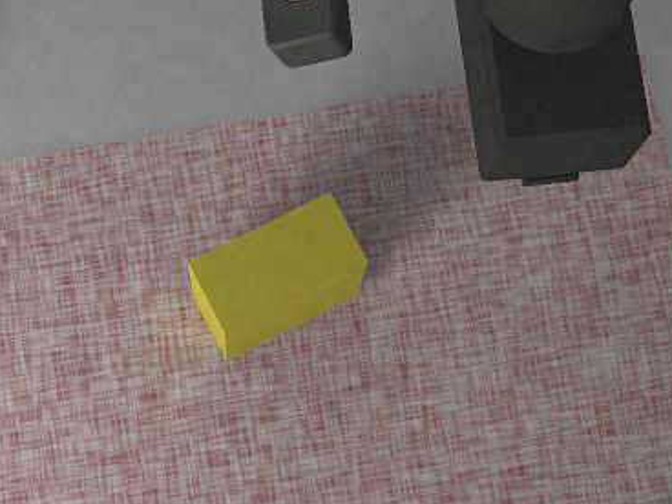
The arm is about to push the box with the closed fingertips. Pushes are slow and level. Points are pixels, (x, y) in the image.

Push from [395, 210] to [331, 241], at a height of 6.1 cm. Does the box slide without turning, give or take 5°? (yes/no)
yes
